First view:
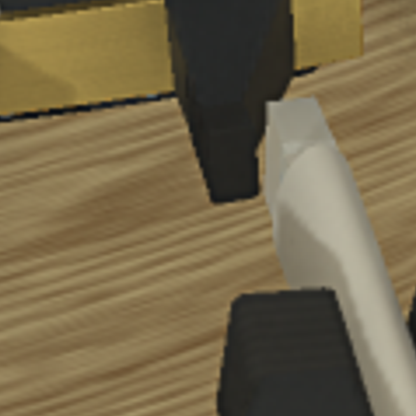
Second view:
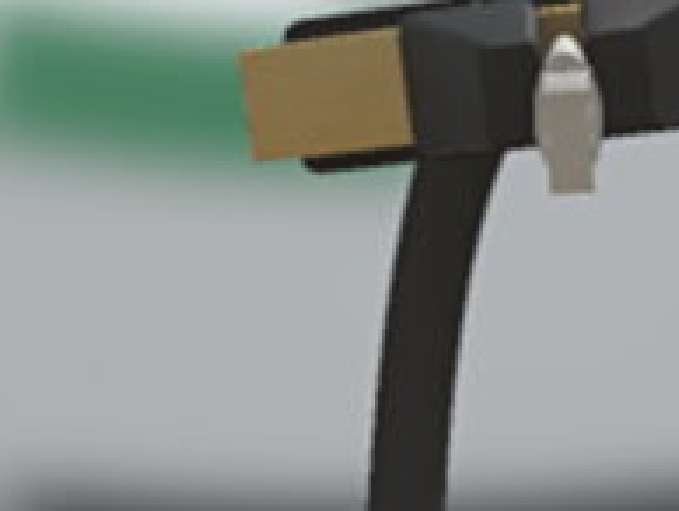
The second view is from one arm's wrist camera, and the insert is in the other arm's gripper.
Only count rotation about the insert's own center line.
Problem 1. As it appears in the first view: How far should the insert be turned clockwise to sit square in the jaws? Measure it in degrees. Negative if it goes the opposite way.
3.6

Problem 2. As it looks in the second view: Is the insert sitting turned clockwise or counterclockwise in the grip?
clockwise
